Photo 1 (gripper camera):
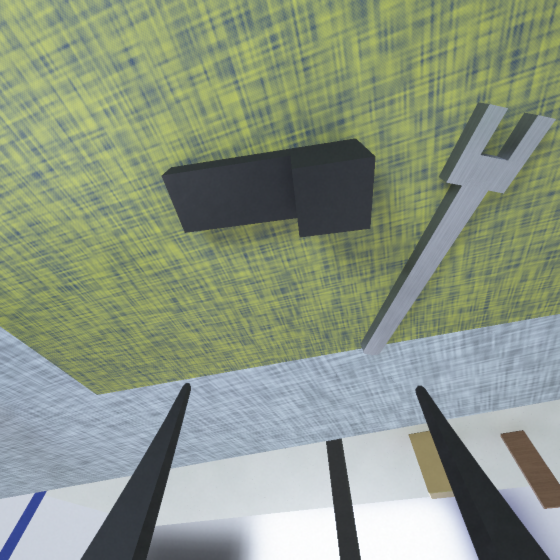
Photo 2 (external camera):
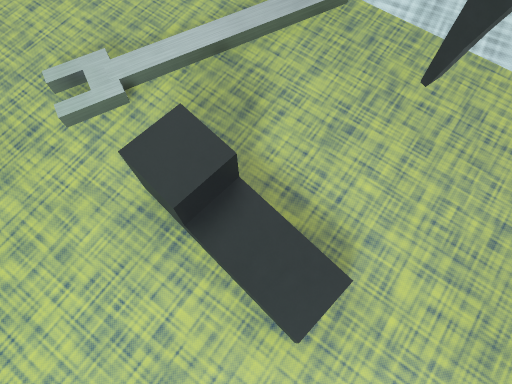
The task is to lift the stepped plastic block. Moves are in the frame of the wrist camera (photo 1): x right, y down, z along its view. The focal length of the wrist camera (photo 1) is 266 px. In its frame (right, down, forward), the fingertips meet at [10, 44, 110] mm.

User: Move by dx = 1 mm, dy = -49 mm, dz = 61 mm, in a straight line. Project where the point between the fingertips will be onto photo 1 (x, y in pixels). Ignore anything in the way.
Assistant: [295, 273]

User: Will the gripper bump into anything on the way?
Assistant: No

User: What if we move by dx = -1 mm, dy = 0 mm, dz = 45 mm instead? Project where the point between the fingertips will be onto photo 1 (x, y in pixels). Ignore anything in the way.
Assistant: [295, 355]

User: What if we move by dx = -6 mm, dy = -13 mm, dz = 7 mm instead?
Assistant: [289, 350]
